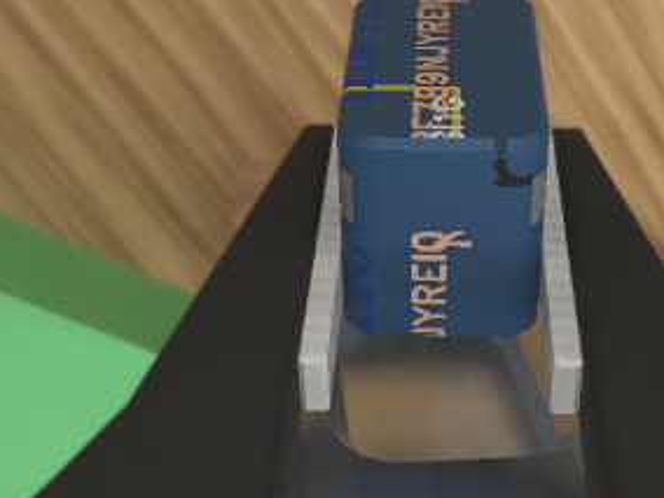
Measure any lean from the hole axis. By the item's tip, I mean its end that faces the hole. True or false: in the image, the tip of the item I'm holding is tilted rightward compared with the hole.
True
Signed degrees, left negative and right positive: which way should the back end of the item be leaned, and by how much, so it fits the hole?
+3°
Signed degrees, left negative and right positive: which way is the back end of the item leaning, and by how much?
-3°
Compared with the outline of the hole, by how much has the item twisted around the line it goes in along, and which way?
Clockwise, 10°.
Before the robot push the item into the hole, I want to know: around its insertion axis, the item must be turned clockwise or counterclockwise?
Counterclockwise
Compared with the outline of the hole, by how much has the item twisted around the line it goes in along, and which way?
Clockwise, 10°.
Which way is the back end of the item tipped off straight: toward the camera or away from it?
The back end is tipped toward the camera.
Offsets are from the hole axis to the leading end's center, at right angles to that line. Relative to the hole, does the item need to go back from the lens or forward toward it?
Forward toward the lens, 4 mm.
